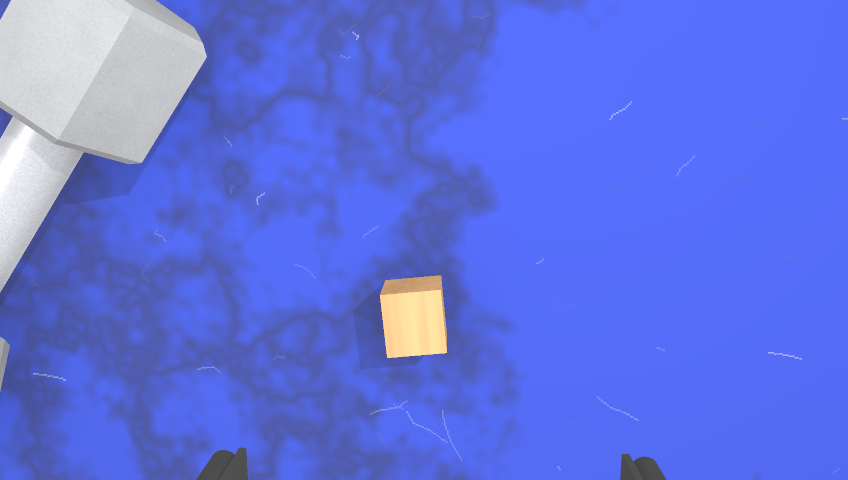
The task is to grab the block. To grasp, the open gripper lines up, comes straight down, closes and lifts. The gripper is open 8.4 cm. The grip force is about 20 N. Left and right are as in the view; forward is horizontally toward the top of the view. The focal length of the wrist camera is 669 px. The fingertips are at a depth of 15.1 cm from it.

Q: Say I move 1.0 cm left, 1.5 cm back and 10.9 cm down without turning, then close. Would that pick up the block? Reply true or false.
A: false

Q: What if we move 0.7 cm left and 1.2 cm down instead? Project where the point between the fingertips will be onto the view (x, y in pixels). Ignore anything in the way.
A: [402, 444]

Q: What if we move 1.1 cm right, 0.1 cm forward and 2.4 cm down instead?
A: [475, 419]

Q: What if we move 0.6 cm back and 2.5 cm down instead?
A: [434, 443]

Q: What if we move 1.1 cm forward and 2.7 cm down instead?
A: [434, 378]

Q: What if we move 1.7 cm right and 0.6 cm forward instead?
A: [510, 445]

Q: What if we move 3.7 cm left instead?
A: [271, 467]

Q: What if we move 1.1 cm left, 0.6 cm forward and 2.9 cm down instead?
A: [391, 394]

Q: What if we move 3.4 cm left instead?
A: [282, 467]
